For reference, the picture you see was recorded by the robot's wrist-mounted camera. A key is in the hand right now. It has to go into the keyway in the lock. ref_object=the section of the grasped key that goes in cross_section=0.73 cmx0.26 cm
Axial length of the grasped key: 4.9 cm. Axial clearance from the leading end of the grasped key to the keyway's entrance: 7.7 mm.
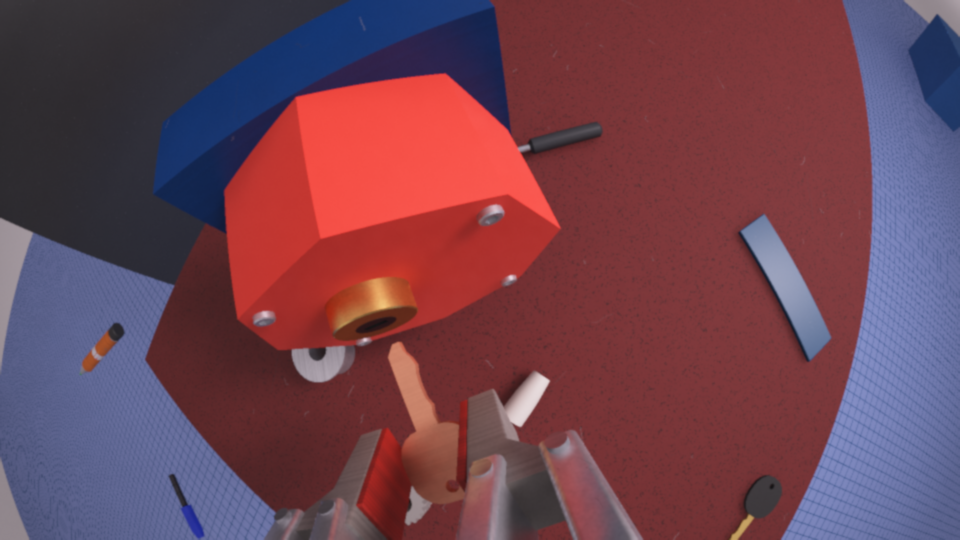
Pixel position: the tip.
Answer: (397, 343)

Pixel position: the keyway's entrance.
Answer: (376, 325)

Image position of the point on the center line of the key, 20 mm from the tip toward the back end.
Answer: (421, 407)

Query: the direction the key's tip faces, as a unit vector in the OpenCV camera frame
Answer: [-0.38, -0.87, 0.30]

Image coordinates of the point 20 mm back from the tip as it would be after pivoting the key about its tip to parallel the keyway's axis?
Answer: (420, 407)

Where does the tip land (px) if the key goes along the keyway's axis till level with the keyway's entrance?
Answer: (388, 319)

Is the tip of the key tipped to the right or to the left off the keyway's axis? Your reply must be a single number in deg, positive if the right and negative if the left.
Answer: -1

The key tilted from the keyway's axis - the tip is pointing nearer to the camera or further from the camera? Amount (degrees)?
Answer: 1° further

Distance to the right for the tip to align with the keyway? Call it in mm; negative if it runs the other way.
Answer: -4.2

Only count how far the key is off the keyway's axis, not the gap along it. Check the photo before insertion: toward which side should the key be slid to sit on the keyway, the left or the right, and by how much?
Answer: The left, 4.2 mm
